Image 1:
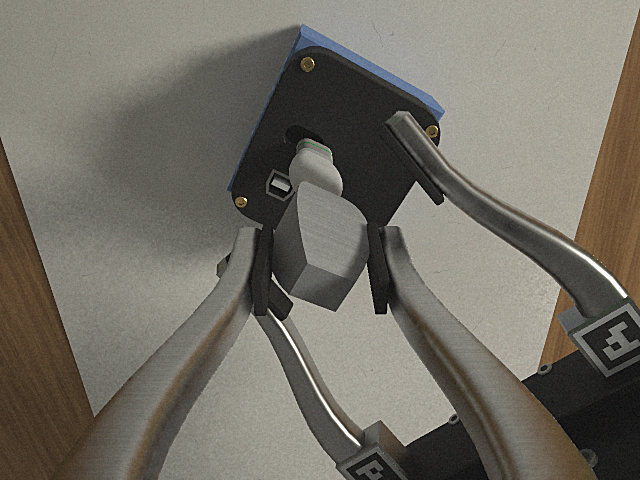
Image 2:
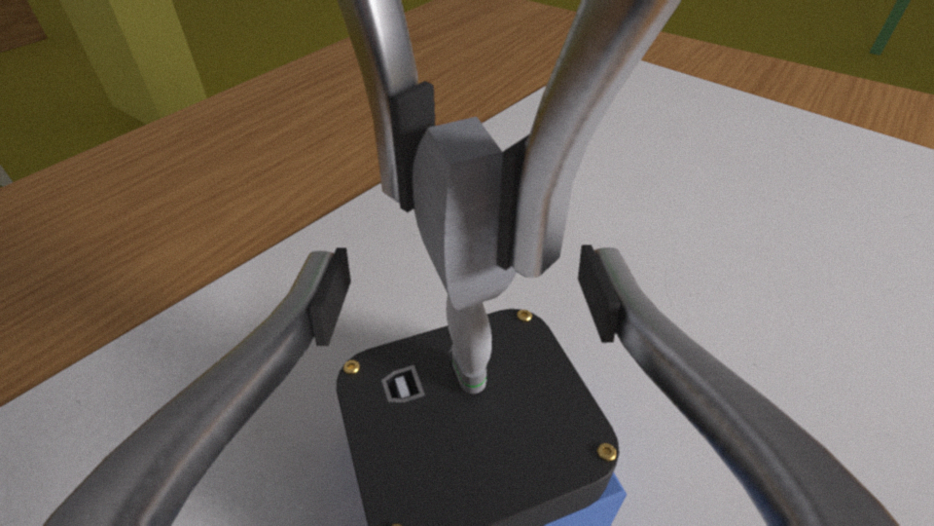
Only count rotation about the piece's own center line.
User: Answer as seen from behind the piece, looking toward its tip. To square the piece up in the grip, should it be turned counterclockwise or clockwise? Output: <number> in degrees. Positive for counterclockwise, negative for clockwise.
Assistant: 27

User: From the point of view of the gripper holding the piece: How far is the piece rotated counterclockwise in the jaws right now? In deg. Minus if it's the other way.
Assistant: -27

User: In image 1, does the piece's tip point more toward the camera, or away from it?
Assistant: away
